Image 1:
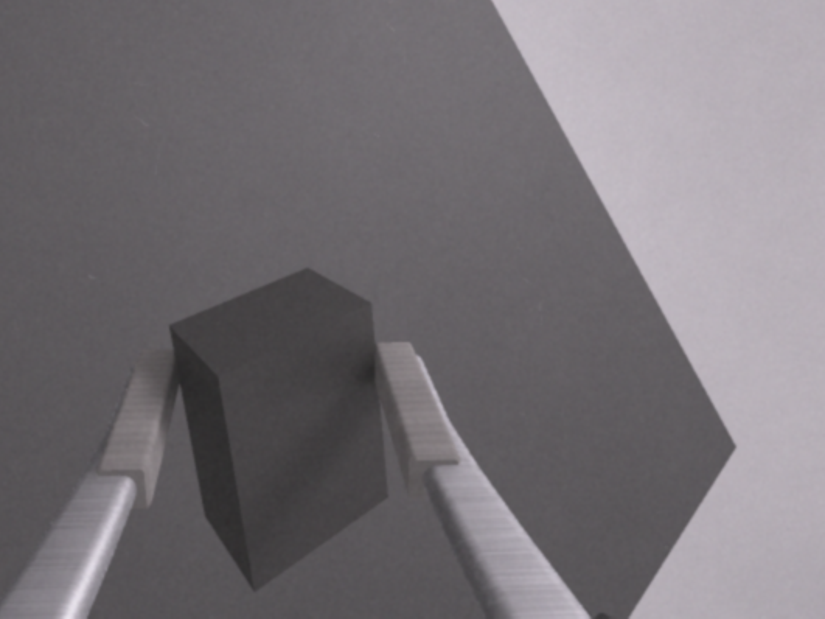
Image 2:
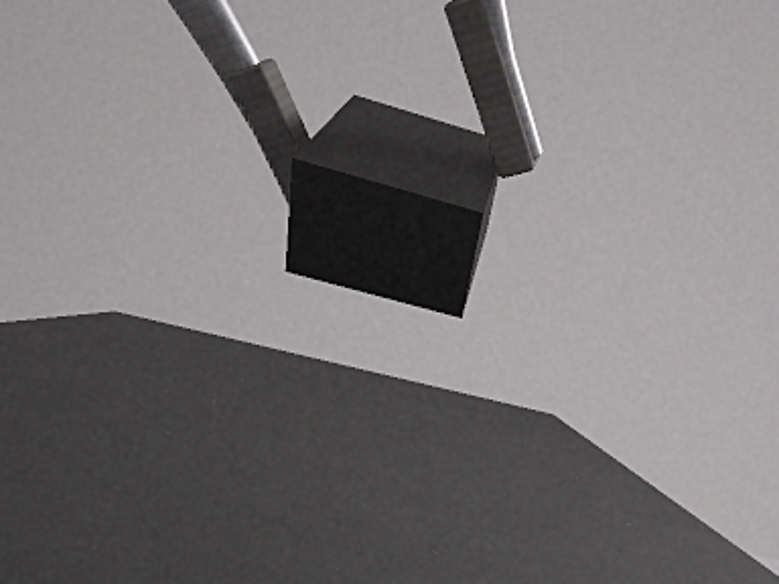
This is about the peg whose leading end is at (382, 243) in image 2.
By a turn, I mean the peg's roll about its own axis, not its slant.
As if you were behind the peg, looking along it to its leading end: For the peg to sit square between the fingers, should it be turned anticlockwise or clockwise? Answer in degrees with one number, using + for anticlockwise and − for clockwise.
-31.8
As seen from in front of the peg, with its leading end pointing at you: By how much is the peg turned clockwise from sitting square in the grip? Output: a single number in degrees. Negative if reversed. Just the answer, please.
31.8
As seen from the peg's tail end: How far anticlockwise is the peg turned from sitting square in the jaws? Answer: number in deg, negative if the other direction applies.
31.8
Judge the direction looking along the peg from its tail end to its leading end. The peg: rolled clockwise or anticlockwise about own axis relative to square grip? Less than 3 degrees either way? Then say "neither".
Anticlockwise
